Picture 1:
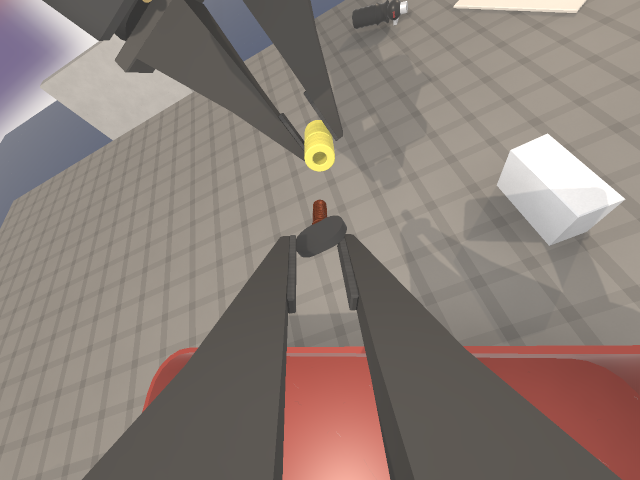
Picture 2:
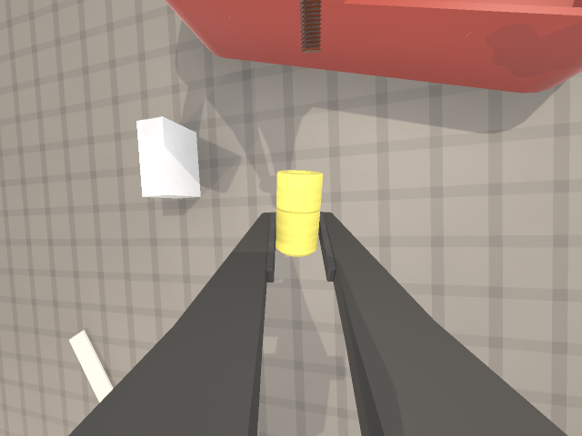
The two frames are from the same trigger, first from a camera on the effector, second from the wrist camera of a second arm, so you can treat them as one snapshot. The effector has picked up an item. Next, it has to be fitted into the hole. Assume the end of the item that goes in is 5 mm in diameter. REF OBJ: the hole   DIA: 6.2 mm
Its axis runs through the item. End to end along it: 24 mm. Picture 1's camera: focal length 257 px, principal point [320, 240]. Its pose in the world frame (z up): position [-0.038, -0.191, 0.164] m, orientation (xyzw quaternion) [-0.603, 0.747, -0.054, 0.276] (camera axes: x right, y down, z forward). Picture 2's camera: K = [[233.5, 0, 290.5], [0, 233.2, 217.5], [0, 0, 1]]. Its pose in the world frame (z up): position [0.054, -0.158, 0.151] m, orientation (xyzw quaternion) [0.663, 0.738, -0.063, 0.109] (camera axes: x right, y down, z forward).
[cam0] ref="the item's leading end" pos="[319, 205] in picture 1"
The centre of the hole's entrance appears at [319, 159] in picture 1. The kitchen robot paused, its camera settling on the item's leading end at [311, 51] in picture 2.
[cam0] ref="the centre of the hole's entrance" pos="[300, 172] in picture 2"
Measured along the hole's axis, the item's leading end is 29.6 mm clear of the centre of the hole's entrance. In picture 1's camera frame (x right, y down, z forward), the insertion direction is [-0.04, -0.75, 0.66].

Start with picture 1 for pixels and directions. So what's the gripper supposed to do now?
Tilt the item's tail end 12° farther from the camera, pivoting on its tip. Move the item 1.2 mm right. Then push it straight in.
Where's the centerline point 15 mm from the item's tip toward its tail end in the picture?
[319, 229]
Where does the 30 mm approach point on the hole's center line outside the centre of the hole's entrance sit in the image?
[323, 205]
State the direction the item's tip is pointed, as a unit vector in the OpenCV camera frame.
[0.00, -0.61, 0.80]
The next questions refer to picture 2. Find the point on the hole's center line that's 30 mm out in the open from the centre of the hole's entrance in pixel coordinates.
[306, 50]
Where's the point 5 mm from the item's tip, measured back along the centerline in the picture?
[310, 25]
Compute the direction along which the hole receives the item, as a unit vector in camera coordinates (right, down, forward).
[-0.04, 0.95, 0.29]
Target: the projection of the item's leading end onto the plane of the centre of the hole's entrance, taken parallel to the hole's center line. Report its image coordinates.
[304, 172]
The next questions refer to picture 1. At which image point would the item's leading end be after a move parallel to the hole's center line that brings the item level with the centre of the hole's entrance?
[317, 159]
